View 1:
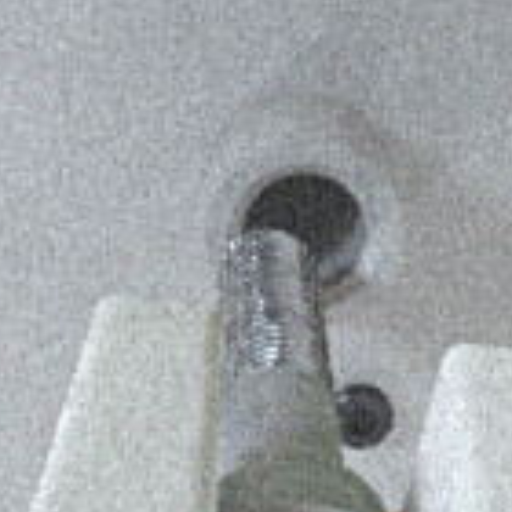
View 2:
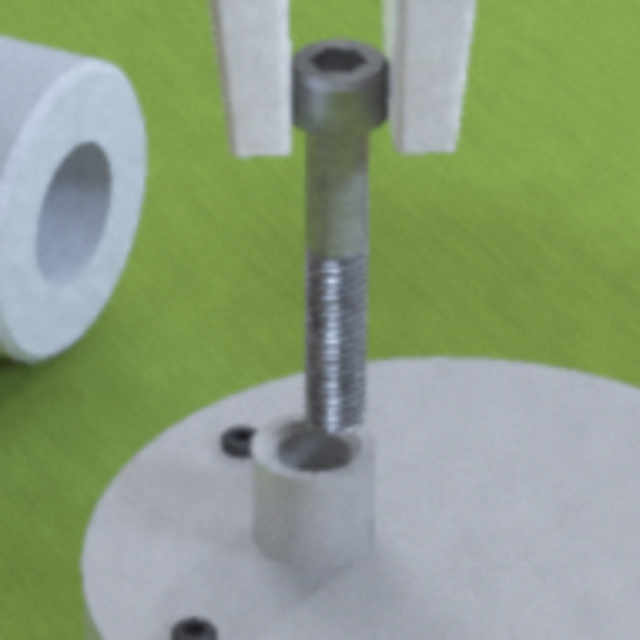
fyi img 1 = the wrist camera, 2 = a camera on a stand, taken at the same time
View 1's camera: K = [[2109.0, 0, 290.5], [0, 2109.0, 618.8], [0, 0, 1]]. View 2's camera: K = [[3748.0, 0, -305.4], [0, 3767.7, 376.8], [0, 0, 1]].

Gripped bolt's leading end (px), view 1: (266, 275)
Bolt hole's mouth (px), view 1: (305, 239)
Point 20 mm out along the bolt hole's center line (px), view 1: (323, 377)
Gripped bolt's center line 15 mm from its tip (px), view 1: (275, 379)
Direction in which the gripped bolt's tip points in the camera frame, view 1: [-0.04, -0.50, 0.86]
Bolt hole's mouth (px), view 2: (314, 445)
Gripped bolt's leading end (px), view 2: (334, 419)
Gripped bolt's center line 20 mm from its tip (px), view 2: (336, 239)
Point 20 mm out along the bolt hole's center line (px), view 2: (315, 266)
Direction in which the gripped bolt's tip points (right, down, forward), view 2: [0.08, 0.84, 0.54]
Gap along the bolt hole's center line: 2 mm
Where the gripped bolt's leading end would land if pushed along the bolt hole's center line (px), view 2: (334, 434)
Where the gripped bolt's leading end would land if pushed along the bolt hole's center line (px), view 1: (266, 264)

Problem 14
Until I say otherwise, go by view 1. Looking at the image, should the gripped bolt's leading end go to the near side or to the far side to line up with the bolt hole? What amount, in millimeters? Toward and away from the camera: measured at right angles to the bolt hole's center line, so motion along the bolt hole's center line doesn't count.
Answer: 1 mm to the near side

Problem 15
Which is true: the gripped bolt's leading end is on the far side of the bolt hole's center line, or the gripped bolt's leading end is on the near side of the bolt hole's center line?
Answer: Far side

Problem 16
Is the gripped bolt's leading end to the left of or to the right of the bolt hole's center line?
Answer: Left

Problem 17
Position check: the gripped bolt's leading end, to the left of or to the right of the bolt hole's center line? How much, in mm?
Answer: 2 mm left
